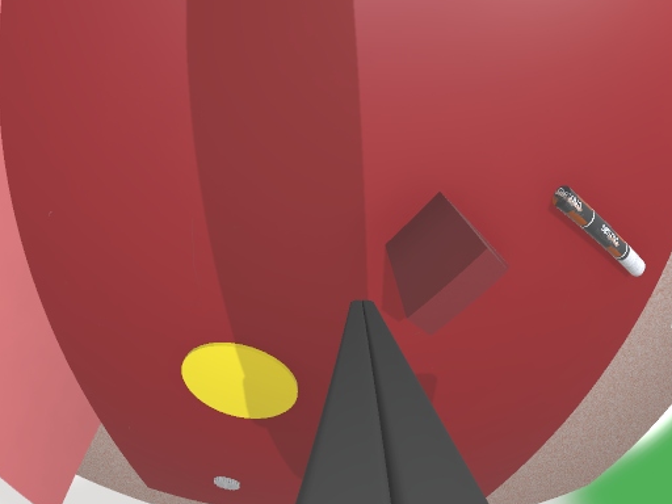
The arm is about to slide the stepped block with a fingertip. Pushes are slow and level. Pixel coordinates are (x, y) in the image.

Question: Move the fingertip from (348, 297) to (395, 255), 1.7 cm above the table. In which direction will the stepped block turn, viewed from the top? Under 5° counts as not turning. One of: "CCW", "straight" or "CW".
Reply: CW
